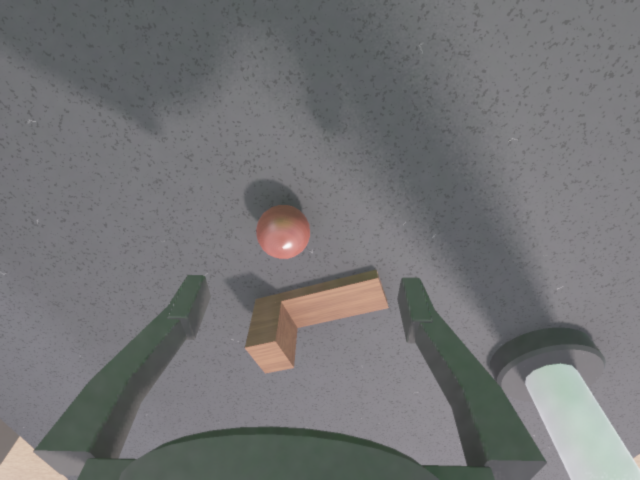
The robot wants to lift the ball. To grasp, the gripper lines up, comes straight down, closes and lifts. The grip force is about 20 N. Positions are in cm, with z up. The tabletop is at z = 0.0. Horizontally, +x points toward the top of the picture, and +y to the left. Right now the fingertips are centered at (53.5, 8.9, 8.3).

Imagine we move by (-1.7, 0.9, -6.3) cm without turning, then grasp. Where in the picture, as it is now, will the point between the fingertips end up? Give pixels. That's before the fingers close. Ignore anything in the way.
(296, 234)

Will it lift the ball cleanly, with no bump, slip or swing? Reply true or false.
true

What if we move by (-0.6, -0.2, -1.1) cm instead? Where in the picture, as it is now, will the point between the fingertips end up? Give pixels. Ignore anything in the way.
(308, 280)

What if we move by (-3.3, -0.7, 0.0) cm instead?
(319, 334)

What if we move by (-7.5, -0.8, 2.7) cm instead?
(319, 427)

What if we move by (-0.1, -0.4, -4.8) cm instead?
(315, 228)

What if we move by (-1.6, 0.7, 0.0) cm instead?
(290, 311)

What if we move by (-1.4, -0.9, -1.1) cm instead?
(322, 291)

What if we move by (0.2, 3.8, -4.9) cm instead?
(240, 221)

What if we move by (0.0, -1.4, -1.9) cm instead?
(334, 261)
